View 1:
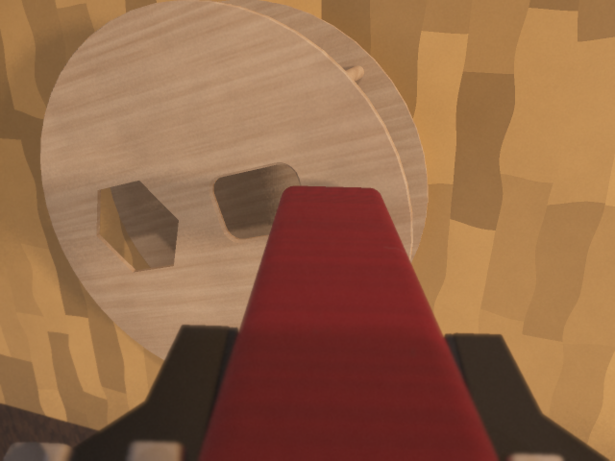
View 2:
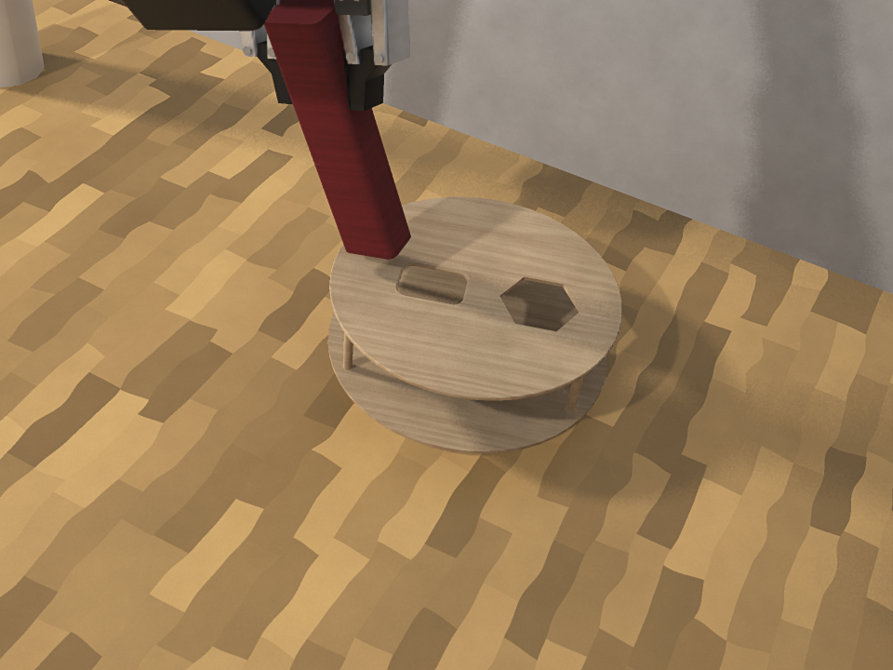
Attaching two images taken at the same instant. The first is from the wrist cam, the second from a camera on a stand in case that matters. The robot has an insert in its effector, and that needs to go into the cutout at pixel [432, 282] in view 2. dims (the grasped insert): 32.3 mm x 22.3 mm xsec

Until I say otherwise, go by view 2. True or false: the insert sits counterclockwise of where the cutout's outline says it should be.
False.

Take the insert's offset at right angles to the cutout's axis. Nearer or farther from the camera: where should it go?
nearer

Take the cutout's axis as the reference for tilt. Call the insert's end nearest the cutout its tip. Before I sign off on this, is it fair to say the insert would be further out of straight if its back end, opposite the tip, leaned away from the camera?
Yes

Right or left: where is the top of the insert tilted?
left

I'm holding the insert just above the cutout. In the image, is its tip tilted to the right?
Yes

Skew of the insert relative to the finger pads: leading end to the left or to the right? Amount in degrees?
0°

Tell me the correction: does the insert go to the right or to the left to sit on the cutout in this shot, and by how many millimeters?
To the right, 31.0 millimeters

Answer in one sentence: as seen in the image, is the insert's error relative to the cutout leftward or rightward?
Its error is leftward.
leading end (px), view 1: (331, 220)
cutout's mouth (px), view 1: (258, 204)
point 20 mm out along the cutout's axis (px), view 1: (234, 224)
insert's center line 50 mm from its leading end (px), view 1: (334, 281)
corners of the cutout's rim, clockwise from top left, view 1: (206, 180), (291, 161), (312, 229), (229, 243)
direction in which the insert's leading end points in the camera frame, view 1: [0.02, -0.32, 0.95]
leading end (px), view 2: (378, 242)
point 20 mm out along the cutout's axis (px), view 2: (436, 254)
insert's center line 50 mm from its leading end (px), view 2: (352, 165)
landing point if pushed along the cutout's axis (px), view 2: (376, 265)
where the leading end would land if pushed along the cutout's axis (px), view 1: (343, 204)

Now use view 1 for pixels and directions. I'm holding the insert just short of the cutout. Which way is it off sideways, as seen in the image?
Right.

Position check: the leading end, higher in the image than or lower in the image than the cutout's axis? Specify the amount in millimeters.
higher, 4.0 mm

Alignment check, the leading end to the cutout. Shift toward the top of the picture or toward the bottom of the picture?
down
